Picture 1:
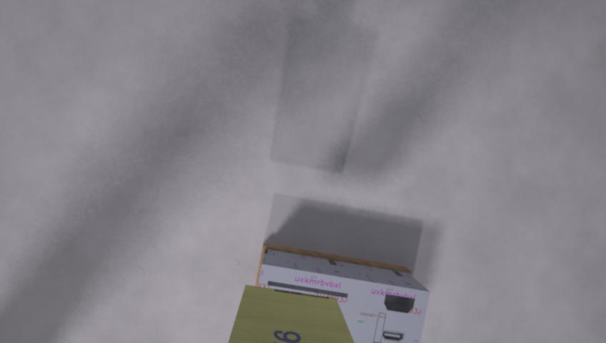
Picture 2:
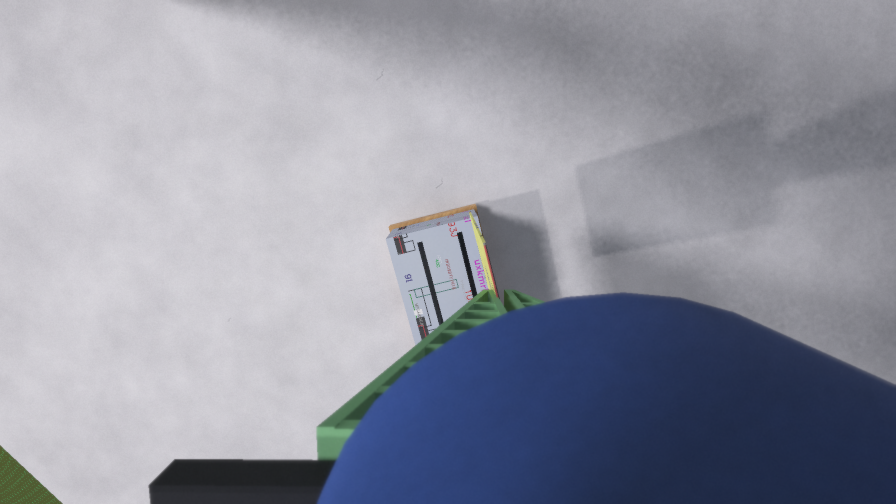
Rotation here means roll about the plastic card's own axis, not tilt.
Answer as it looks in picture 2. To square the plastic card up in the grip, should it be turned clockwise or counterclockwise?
clockwise
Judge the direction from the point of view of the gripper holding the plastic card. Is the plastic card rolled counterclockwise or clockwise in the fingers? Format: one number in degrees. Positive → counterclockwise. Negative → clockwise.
+15
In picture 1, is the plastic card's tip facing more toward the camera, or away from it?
away
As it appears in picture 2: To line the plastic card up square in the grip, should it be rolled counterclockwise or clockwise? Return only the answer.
clockwise
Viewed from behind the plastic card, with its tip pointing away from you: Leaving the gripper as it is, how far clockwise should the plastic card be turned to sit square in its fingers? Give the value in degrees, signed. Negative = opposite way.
+15
